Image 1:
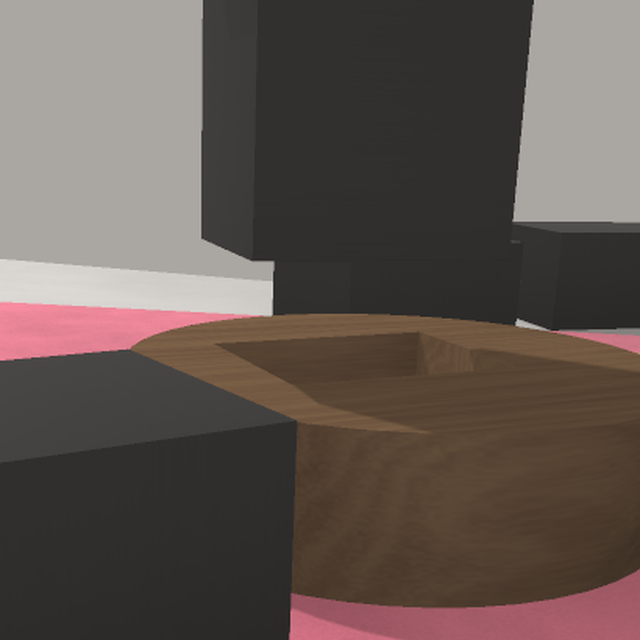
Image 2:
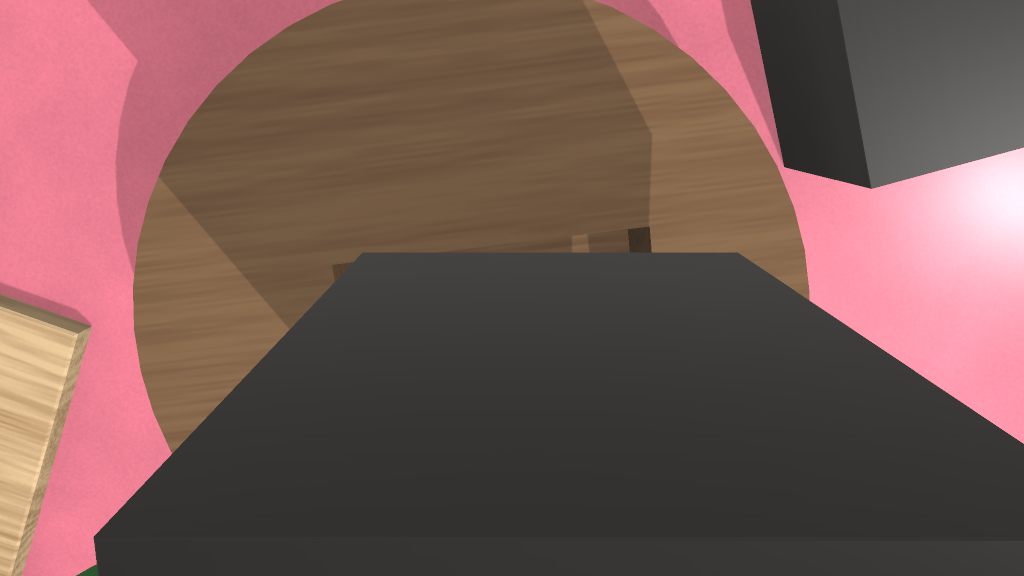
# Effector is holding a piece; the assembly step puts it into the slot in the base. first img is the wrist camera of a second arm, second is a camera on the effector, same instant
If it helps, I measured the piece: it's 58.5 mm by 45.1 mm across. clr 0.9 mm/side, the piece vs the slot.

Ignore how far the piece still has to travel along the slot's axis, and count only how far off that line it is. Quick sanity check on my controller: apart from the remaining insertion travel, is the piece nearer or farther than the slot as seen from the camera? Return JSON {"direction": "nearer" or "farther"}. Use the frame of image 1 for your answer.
{"direction": "nearer"}

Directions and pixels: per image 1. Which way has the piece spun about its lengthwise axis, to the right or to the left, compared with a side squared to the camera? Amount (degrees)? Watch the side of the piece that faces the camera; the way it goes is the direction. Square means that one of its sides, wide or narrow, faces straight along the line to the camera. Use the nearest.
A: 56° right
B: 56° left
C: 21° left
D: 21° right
D

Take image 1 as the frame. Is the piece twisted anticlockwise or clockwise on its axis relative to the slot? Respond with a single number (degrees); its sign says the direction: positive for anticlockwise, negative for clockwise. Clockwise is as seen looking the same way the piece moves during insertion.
-7

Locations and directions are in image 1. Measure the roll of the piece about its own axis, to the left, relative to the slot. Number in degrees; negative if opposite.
+7

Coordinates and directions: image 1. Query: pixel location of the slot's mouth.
(363, 355)

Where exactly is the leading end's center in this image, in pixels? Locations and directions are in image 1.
(347, 248)

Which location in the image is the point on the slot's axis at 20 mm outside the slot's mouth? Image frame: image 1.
(368, 272)

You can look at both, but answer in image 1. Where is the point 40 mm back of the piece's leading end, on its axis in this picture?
(356, 63)

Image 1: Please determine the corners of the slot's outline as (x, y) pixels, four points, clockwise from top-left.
(213, 343), (419, 331), (523, 367), (292, 384)

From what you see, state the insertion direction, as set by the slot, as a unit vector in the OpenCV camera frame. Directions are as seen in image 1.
[-0.03, 0.95, 0.30]

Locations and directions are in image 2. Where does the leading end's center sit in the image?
(548, 389)

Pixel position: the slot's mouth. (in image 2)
(505, 363)

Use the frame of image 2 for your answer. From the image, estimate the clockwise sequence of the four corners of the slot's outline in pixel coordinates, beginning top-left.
(331, 264), (649, 226), (669, 457), (371, 491)

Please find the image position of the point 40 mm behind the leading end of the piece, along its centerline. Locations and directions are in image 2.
(565, 511)

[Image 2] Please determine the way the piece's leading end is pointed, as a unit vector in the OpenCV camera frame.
[0.00, -0.22, 0.98]

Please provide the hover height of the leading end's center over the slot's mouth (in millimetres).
25.9 mm

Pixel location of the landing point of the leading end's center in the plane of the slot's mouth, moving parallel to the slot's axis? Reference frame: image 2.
(542, 342)

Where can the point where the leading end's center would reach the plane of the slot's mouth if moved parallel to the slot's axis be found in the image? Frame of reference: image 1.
(342, 359)
